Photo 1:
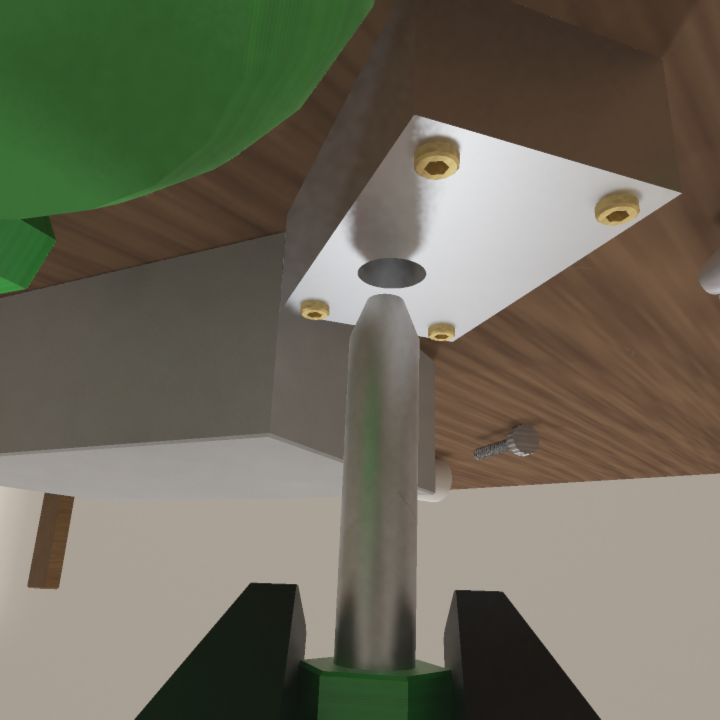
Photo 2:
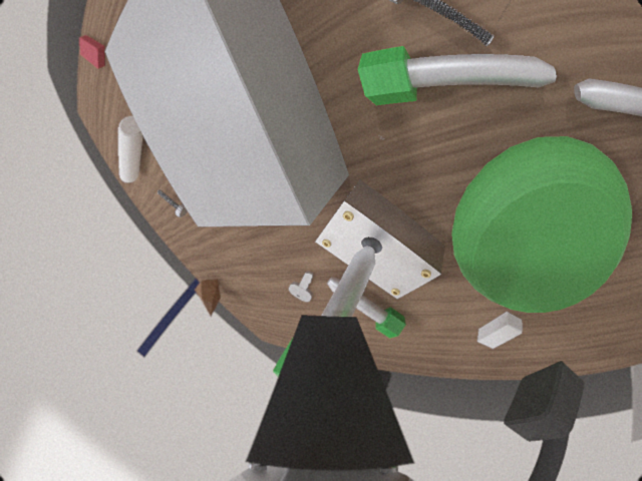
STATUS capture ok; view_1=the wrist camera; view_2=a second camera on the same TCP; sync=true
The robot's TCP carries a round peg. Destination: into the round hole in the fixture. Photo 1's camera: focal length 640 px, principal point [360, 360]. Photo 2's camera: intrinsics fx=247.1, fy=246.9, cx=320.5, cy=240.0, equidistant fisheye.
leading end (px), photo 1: [385, 301]
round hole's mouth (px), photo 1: [391, 274]
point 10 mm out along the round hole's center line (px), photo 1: [390, 330]
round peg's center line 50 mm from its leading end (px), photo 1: [375, 634]
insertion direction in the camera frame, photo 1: [0.03, -0.95, 0.32]
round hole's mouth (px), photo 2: [371, 245]
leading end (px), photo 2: [368, 250]
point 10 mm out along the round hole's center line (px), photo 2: [365, 259]
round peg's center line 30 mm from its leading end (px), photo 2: [345, 299]
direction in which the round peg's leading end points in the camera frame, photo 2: [0.44, -0.65, 0.62]
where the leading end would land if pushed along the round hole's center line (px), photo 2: [372, 244]
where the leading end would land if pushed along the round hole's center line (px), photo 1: [386, 274]
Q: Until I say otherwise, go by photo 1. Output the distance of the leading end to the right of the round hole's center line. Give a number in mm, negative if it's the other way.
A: -0.9
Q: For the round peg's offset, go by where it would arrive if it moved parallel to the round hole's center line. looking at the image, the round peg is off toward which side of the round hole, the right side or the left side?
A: the left side
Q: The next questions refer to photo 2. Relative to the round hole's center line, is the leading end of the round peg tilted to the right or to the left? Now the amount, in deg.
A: 0 deg
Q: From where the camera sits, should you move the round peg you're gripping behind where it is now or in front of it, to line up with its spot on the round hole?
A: Behind
